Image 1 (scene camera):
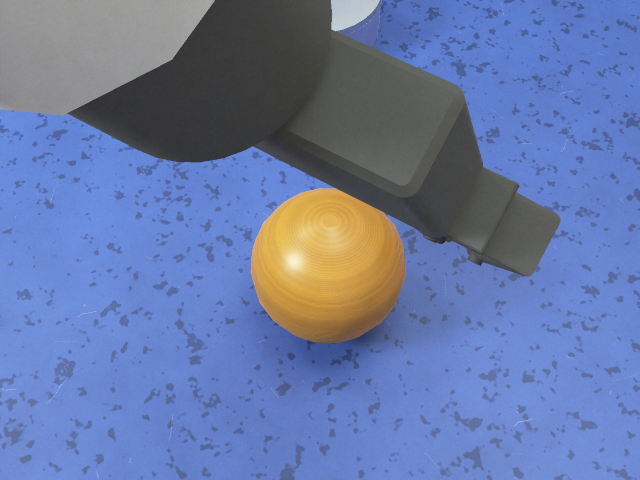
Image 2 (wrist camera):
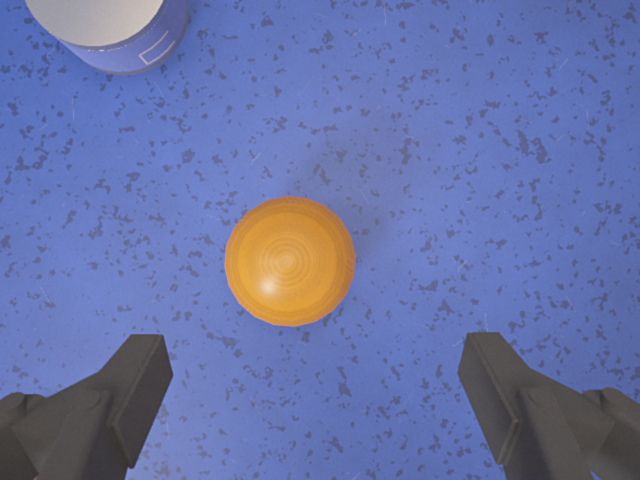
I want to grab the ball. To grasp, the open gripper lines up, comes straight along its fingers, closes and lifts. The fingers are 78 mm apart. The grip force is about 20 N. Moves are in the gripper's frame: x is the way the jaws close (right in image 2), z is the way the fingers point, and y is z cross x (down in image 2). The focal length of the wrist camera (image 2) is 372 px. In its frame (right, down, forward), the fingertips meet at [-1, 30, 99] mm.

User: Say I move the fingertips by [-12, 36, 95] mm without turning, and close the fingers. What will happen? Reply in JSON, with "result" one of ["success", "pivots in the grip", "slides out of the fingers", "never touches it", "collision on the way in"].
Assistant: {"result": "success"}
